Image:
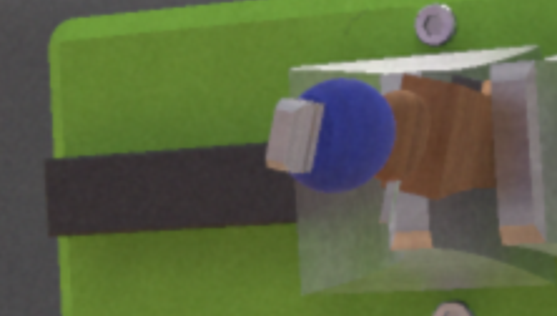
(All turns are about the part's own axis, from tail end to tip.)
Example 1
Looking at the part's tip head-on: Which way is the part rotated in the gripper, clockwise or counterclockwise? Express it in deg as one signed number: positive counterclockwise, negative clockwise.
-16.1
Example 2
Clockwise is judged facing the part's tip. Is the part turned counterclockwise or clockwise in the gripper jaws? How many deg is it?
16.1 deg clockwise
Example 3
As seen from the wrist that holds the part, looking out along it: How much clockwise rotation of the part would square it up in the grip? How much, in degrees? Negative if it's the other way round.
16.1
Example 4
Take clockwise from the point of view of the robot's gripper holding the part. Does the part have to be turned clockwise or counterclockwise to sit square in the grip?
Clockwise
